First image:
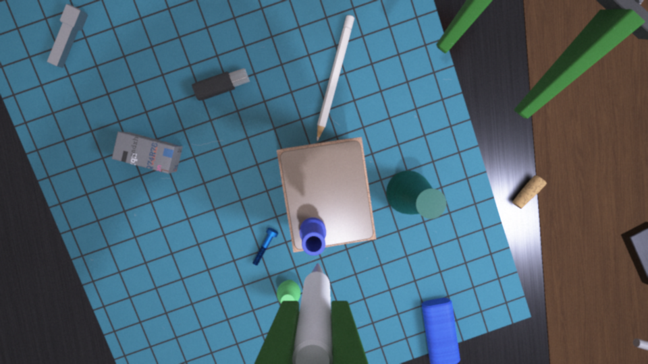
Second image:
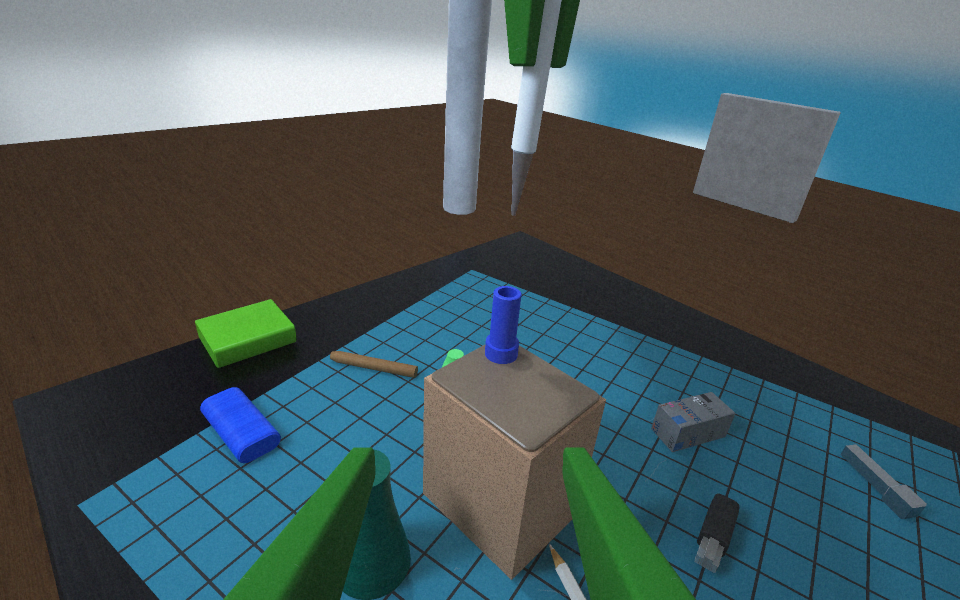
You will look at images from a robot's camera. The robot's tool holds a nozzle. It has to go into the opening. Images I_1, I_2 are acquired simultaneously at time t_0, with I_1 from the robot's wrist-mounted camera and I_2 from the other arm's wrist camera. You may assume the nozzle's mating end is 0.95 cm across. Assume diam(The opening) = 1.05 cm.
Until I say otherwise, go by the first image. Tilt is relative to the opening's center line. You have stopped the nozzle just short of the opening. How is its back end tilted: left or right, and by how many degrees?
Left, 2.3°

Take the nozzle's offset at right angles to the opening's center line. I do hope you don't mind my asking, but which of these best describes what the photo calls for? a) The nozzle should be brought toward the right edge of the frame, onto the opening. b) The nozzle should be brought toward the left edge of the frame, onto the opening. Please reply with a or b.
b

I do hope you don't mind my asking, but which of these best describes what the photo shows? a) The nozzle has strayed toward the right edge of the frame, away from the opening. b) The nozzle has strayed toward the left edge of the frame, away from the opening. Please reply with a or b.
a

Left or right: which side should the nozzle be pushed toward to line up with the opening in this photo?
left

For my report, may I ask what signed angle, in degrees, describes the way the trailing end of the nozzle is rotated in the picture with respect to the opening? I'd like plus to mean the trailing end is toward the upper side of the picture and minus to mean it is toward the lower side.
+1.8°

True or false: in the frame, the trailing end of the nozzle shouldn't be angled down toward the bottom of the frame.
False
